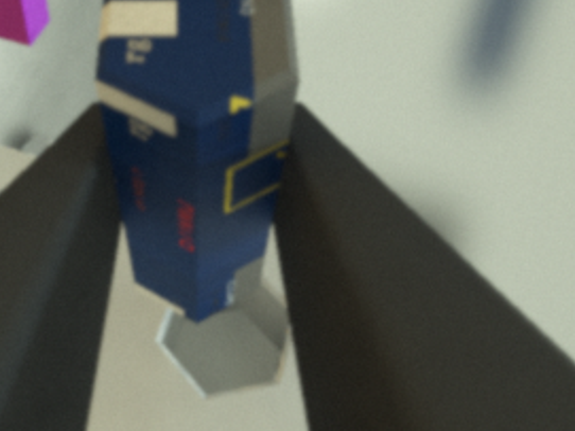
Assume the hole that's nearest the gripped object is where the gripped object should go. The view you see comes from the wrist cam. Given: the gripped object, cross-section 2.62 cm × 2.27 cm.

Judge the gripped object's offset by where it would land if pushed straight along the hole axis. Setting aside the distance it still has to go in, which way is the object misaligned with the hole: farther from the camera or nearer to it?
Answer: Farther
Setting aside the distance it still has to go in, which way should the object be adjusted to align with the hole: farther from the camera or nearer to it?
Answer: Nearer
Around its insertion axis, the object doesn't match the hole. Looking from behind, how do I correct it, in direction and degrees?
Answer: Clockwise by 19°
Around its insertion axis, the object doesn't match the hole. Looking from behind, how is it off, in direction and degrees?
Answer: Counter-clockwise by 19°
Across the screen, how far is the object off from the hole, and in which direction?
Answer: 6.6 mm to the left
